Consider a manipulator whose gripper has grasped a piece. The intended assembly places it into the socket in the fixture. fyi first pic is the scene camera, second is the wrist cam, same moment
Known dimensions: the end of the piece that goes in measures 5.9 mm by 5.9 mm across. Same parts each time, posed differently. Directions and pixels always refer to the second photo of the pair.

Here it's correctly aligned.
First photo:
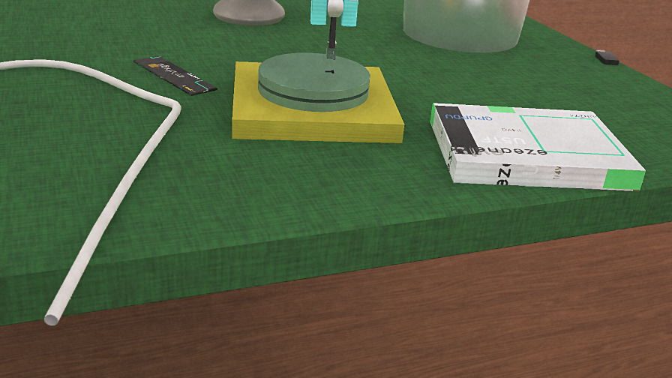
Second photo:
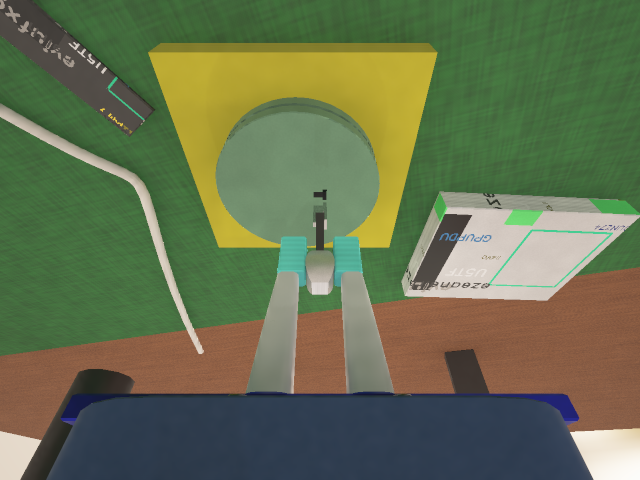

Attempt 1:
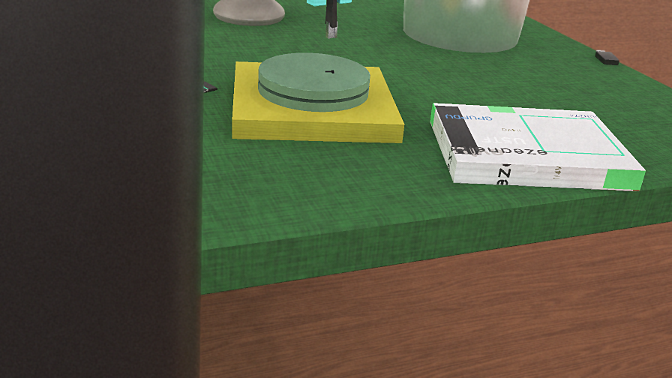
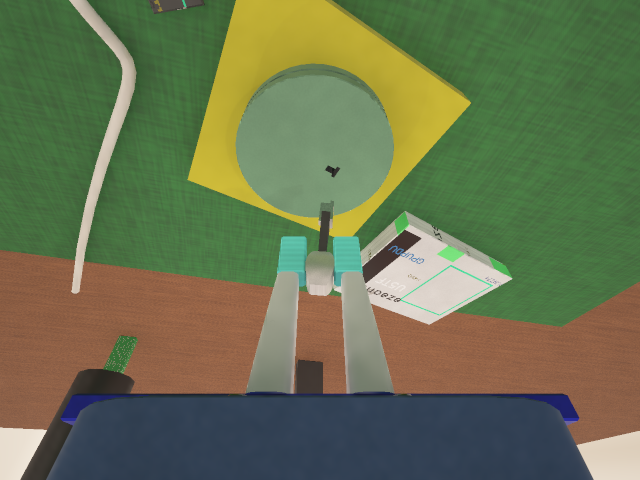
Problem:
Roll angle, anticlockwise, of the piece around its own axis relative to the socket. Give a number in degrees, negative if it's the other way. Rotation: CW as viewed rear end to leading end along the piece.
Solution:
29

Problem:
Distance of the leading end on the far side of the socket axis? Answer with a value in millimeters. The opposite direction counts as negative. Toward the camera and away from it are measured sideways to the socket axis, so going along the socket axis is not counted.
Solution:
1.8

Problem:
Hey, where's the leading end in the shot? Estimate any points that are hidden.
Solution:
x=327, y=205

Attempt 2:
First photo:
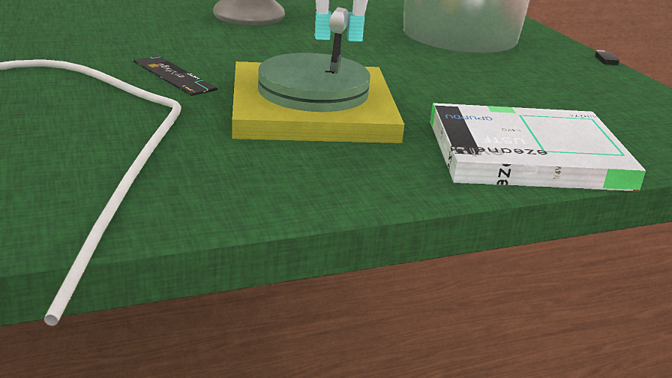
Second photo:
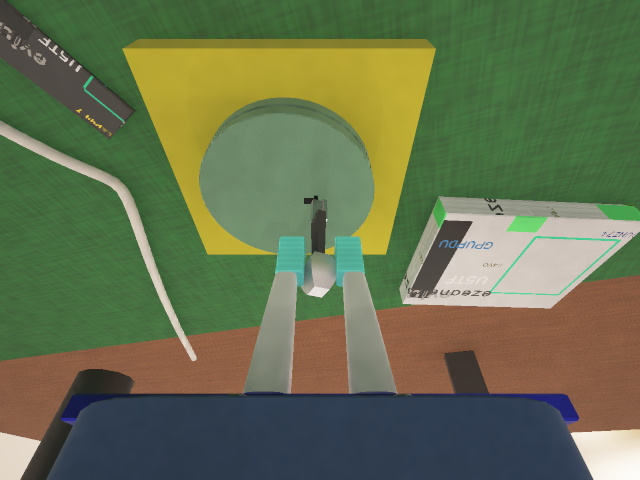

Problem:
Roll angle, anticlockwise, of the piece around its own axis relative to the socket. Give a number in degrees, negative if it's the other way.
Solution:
-23

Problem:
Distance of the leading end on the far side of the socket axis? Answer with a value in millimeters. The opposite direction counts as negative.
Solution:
0.2

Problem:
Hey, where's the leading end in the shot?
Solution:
x=318, y=202

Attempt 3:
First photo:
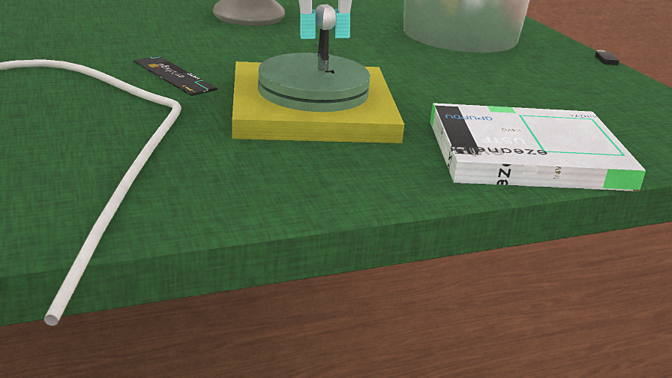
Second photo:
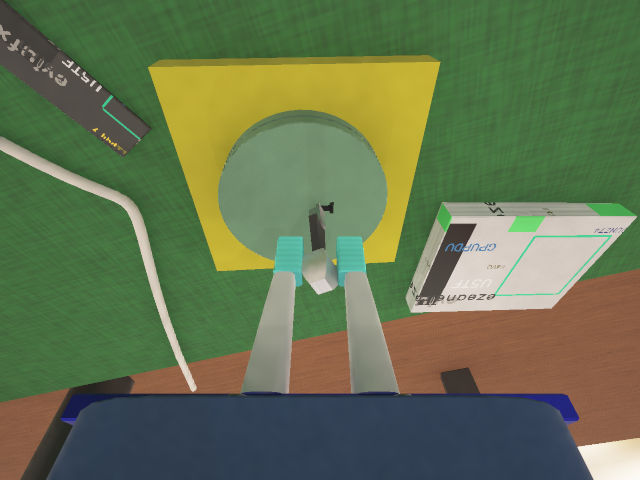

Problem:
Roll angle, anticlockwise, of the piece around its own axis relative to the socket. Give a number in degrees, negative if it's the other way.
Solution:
24

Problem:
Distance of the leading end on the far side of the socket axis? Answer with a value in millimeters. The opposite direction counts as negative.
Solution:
-0.7

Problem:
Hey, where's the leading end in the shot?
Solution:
x=315, y=209

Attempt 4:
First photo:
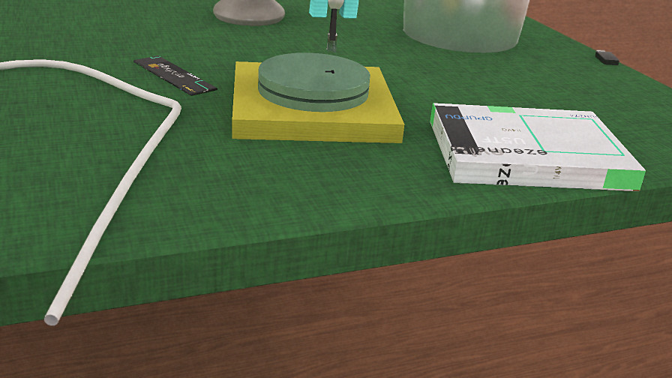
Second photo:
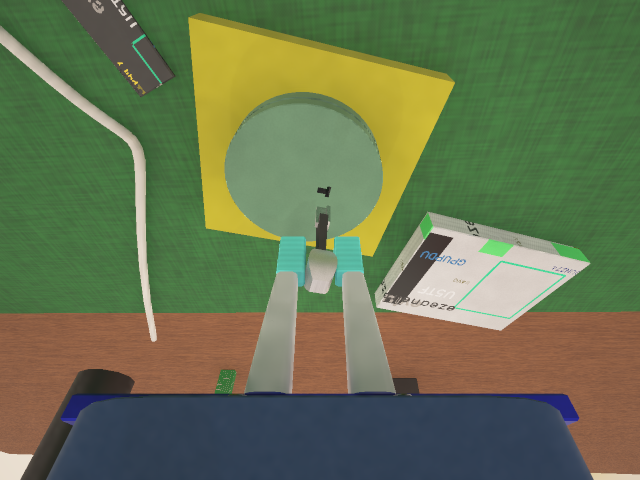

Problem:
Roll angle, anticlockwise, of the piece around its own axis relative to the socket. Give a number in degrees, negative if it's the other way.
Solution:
0

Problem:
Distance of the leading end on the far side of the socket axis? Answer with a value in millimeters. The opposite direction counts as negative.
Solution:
0.0

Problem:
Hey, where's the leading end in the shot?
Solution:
x=322, y=209
